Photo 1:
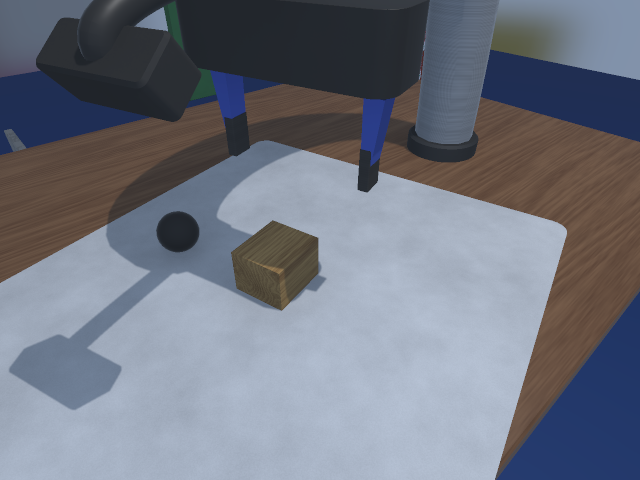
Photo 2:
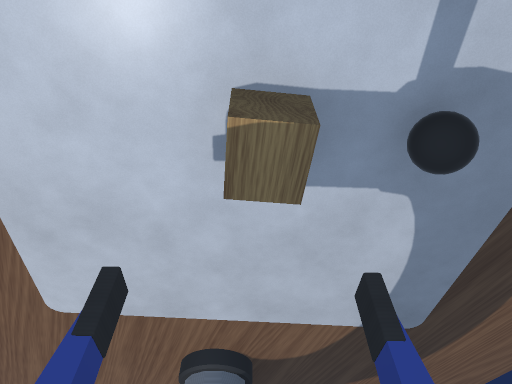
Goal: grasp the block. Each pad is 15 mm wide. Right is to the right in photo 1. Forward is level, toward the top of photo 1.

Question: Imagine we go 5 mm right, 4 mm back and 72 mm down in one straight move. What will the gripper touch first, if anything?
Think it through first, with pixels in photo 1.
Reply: Path of the gripper's tip: [299, 167] to [307, 249]
Height above the table: 100 mm to 28 mm
Nothing is in the way.
Answer: Nothing
